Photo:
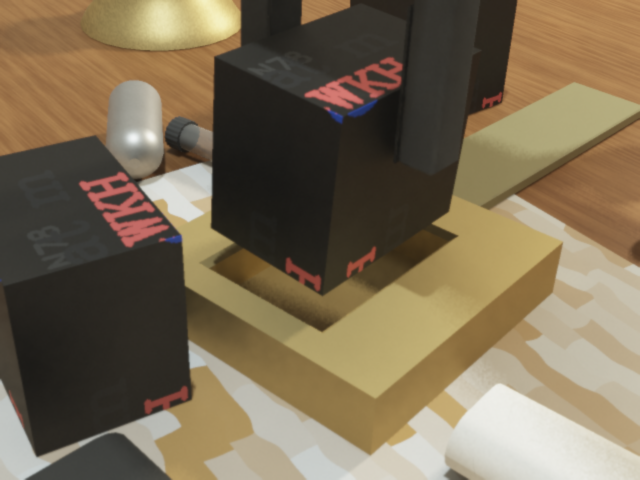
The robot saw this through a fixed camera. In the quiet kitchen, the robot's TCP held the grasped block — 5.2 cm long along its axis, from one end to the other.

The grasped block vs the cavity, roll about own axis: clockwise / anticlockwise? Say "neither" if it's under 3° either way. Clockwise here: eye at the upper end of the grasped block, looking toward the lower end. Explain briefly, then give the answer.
Across its lower end, its midline runs from [281, 191] to [390, 251]
Matched to the cavity, that would run from [281, 191] to [390, 251]
So it's rolled about 0°
So: neither

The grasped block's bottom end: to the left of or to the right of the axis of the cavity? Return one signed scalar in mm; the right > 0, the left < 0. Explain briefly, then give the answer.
Lower end at [333, 220], cavity at [332, 248]
Gap along the axis ≈ 9.6 mm
Pushed straight in, it lands at [332, 247]
Its miss has a component of 0.3 px to the left
Scale that way ≈ 3.41 px/mm
Offset = 0.3 / 3.41 = 0.1 mm
So: -0.1

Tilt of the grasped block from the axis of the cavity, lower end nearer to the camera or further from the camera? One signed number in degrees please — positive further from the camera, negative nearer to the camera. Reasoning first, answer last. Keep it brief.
If it were straight, the grasped block would be seen about 58° from end-on
It's seen about 56° from end-on
Its upper end leans 58 - 56 = 2° nearer to the camera, so its lower end points further from the camera
So: 2

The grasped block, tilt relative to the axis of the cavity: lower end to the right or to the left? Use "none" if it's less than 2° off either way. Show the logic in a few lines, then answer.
Lower end at [333, 220]
50 mm back along its center line: [352, 59]
If it were straight, that would be at [341, 56]
The difference has a component of 10.7 px to the right
At about 3.88 px/mm, that's 10.7 / 3.88 = 2.8 mm
Its upper end leans asin(2.8 / 50) = 3° that way, so its lower end points to the left
So: Left

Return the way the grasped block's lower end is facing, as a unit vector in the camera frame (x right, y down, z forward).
[-0.09, 0.81, 0.57]
